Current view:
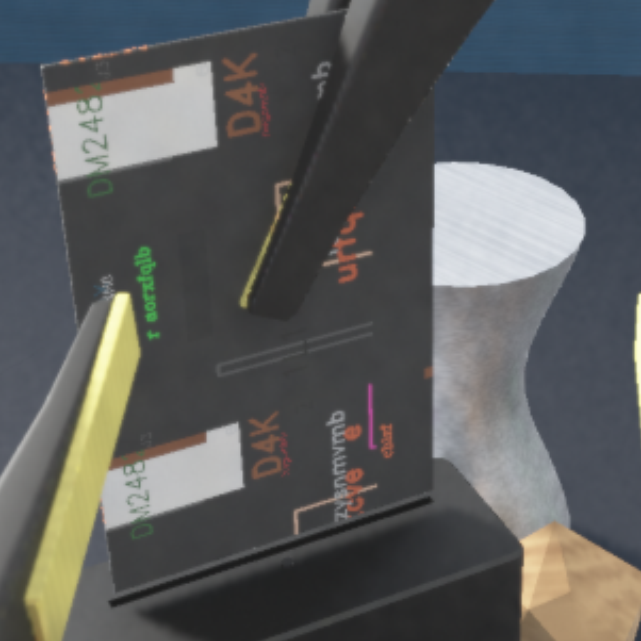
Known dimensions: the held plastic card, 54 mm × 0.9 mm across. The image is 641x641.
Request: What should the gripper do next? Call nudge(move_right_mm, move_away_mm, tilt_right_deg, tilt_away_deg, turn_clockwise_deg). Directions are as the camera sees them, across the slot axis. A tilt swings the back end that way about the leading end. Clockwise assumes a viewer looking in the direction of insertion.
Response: nudge(-0.4, -0.2, 0, 0, 0)

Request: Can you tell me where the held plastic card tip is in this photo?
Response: (279, 538)

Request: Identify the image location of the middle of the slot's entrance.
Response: (277, 549)

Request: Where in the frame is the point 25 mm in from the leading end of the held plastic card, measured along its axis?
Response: (271, 410)

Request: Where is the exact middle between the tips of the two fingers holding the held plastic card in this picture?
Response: (260, 306)

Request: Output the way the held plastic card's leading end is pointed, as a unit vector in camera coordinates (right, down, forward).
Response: [-0.03, 0.83, 0.55]

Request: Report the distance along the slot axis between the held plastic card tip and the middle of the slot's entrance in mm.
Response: 2 mm

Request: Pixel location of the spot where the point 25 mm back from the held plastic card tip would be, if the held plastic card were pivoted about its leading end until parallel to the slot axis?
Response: (271, 410)
